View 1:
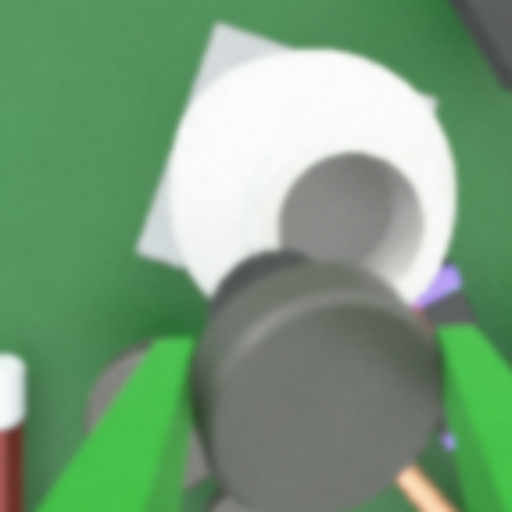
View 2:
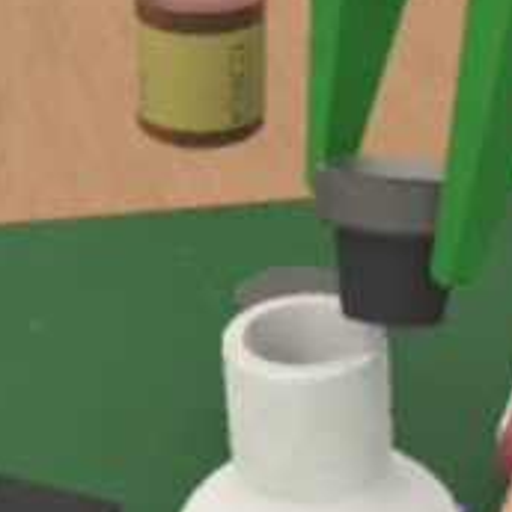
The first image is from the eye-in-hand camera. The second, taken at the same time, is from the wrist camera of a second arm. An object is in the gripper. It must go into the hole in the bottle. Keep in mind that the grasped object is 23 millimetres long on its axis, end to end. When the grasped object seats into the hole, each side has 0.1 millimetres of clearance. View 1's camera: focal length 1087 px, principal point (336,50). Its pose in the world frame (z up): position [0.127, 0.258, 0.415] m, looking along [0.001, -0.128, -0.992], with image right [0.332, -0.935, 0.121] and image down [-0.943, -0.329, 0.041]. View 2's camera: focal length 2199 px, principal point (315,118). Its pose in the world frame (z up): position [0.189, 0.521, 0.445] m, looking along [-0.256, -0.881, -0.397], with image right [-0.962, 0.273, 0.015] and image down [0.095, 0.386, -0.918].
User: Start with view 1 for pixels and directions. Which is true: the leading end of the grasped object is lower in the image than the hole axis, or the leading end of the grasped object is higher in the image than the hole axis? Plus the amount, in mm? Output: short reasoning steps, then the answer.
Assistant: Leading end at (270,307), hole at (352,226)
Gap along the axis ≈ 4.4 mm
Pushed straight in, it lands at (267,299)
Its miss has a component of 71.8 px toward the bottom of the picture
Scale that way ≈ 7.87 px/mm
Offset = 71.8 / 7.87 = 9.1 mm
So: lower, 9.1 mm

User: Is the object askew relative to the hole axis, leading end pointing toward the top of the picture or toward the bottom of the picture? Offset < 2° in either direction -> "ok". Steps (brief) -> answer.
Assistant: Leading end at (270,307)
20 mm back along its center line: (320,396)
If it were straight, that would be at (286,346)
The difference has a component of 53.7 px toward the bottom of the picture
At about 9.57 px/mm, that's 53.7 / 9.57 = 5.6 mm
Its tail end leans asin(5.6 / 20) = 16° that way, so its leading end points toward the top of the picture
So: up

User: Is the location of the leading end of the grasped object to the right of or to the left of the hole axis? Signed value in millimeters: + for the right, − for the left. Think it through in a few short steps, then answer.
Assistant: Leading end at (270,307), hole at (352,226)
Gap along the axis ≈ 4.4 mm
Pushed straight in, it lands at (267,299)
Its miss has a component of 84.7 px to the left
Scale that way ≈ 7.78 px/mm
Offset = 84.7 / 7.78 = 10.9 mm
So: -10.9

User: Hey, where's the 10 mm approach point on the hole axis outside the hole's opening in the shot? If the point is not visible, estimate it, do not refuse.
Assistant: (365,237)

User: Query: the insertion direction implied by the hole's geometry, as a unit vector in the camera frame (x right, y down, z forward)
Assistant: [-0.14, 0.03, 0.99]

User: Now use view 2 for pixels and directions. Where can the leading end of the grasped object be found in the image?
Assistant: (392,316)

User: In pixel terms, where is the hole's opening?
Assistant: (304,333)

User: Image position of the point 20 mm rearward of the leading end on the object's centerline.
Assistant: (402,188)

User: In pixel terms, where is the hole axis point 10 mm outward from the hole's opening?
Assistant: (300,277)

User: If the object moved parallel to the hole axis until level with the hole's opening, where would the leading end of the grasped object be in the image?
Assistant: (393,341)

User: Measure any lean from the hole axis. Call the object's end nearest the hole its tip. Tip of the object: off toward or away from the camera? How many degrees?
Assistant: Toward, 18°

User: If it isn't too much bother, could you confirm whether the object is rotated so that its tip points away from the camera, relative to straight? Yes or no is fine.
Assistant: No

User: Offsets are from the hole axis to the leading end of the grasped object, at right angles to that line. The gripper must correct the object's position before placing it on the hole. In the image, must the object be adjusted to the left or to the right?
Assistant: To the left

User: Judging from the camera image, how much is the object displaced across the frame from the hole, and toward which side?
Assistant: 13.7 mm toward the right

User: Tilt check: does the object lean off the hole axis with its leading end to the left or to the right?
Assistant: left

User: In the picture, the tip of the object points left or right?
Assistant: left
